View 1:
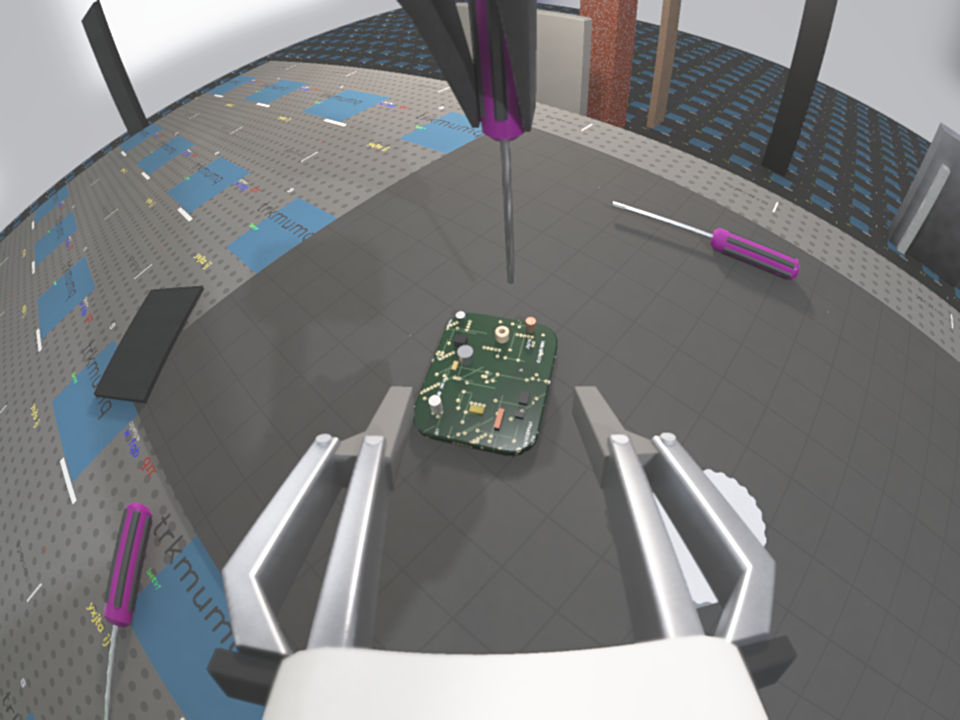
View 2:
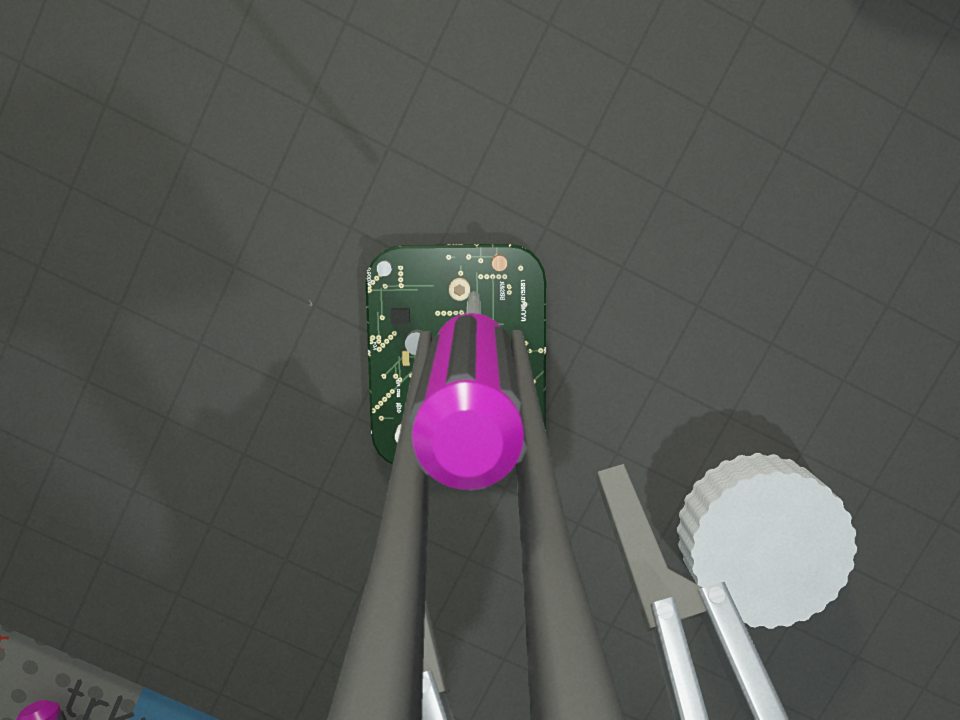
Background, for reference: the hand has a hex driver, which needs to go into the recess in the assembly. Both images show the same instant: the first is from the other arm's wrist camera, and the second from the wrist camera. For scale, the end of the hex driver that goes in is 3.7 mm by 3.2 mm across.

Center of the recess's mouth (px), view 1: (502, 331)
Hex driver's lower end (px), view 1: (511, 281)
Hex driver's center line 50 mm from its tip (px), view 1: (507, 191)
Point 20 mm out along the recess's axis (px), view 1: (501, 304)
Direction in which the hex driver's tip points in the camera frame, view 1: [0.08, 0.57, 0.82]
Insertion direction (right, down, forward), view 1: [0.06, 0.59, 0.81]
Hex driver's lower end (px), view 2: (474, 297)
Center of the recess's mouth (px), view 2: (459, 290)
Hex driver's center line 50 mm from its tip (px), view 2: (472, 327)
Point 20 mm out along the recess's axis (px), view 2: (458, 297)
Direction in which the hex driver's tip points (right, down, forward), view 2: [-0.01, -0.21, 0.98]
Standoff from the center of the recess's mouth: 34.7 mm
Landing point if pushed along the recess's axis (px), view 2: (473, 284)
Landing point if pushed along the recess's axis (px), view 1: (511, 330)
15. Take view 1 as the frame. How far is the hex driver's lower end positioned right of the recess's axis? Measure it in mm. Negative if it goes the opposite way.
+5.0
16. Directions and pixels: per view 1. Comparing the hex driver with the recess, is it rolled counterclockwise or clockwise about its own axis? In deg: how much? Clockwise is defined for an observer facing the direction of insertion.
0 degrees
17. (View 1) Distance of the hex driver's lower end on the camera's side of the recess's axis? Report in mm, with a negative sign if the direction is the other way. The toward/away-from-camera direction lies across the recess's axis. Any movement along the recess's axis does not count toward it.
-0.5
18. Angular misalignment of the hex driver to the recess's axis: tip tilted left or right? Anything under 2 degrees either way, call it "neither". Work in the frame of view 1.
neither
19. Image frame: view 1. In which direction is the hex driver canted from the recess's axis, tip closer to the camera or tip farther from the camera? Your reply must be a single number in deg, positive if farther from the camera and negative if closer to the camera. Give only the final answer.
+1
